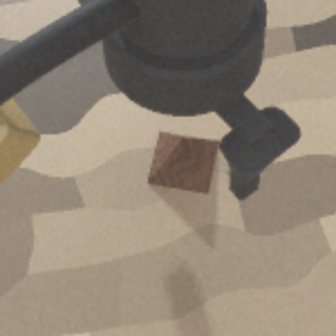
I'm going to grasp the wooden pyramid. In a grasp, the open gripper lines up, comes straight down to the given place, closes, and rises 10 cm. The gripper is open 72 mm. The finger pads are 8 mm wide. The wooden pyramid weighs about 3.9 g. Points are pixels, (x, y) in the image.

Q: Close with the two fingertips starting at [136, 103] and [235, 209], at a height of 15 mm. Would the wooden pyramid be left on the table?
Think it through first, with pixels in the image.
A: Way in: clear.
The fingers overlap it by 7 mm from their tips.
They meet a corner or a slope.
That's too steep for friction to hold.
Answer: Yes
